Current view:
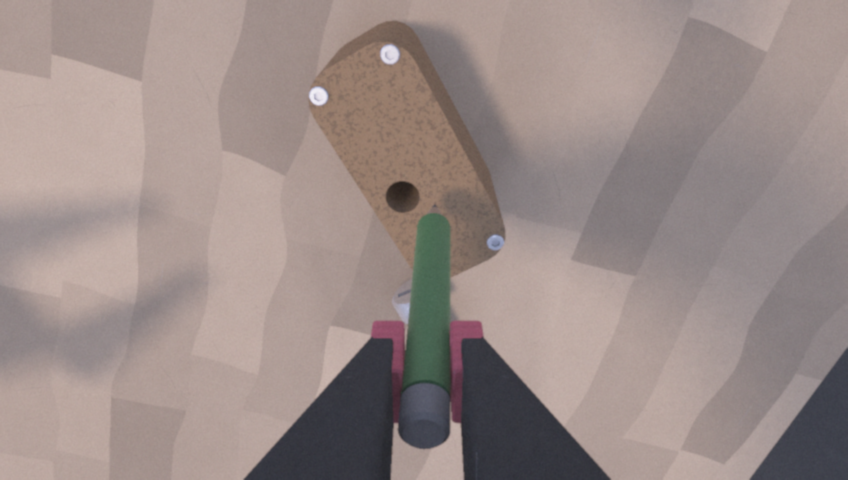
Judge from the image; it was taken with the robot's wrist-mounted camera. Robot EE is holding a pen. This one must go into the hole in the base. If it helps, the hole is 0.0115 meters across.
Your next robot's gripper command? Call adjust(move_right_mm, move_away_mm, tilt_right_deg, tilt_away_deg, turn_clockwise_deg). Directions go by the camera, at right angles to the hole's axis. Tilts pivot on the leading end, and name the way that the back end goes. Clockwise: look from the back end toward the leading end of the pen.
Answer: adjust(-10.6, 1.0, 2, -4, 0)
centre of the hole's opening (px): [402, 197]
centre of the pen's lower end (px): [434, 206]
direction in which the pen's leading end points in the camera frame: [0.03, -0.52, 0.86]
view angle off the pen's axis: 27°
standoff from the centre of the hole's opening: 9.1 mm
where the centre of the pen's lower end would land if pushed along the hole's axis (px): [434, 195]
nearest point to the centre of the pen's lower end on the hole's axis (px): [401, 207]
